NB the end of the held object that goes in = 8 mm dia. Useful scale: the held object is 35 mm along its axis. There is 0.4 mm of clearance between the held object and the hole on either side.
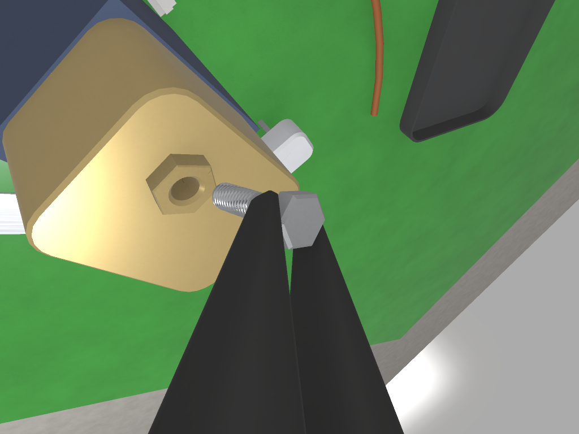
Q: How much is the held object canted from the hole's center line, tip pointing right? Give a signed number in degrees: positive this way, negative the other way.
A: -19
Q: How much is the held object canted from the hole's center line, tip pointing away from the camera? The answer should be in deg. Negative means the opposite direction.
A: 22
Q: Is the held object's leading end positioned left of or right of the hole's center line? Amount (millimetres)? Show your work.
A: Tip at (223, 195), hole at (186, 191)
Gap along the axis ≈ 8.8 mm
Pushed straight in, it lands at (210, 177)
Its miss has a component of 27.6 px right
Scale that way ≈ 3.42 px/mm
Offset = 27.6 / 3.42 = 8.1 mm
Final answer: 8.1 mm right
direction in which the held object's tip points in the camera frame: [-0.65, -0.21, 0.74]
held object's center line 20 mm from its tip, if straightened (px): (256, 244)
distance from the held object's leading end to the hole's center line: 8.1 mm
